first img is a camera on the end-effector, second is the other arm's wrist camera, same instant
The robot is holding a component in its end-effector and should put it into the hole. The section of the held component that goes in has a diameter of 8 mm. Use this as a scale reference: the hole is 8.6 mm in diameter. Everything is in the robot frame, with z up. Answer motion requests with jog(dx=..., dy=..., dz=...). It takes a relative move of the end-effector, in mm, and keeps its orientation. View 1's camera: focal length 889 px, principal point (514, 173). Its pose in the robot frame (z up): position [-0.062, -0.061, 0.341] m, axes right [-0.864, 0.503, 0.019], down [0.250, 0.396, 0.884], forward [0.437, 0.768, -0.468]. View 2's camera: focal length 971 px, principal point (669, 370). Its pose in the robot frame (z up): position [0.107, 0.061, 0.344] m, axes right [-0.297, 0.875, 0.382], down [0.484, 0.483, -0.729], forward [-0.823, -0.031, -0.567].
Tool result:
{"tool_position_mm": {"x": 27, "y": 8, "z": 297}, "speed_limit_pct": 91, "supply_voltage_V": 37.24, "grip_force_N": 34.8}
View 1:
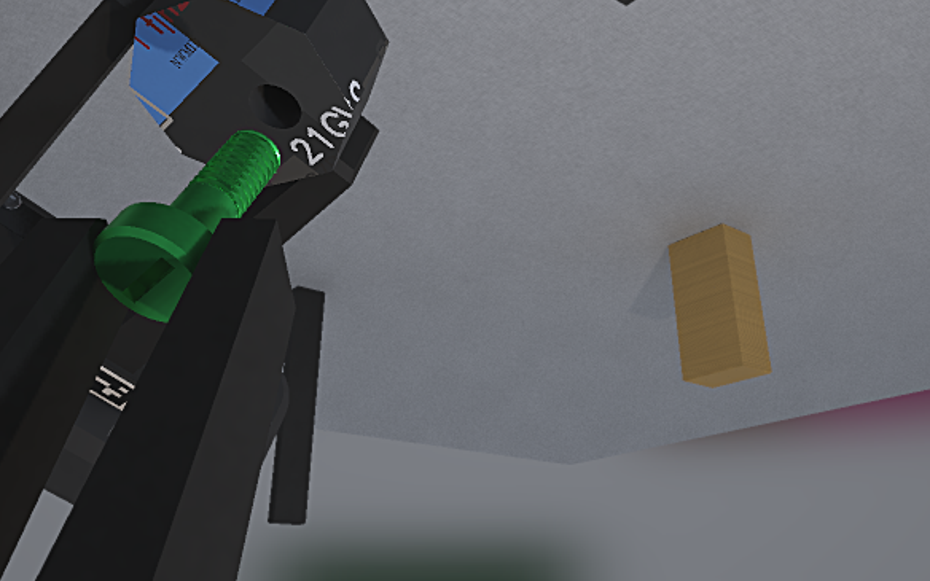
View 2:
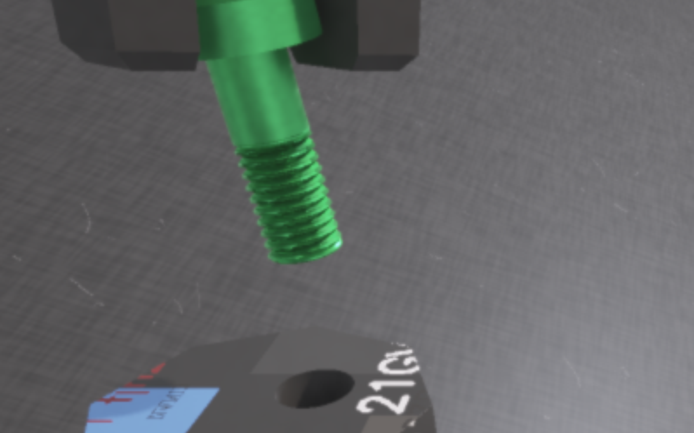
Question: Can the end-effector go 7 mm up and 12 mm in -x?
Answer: jog(dx=-12, dy=0, dz=7)
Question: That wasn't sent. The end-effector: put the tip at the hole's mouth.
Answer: jog(dx=5, dy=7, dz=-13)
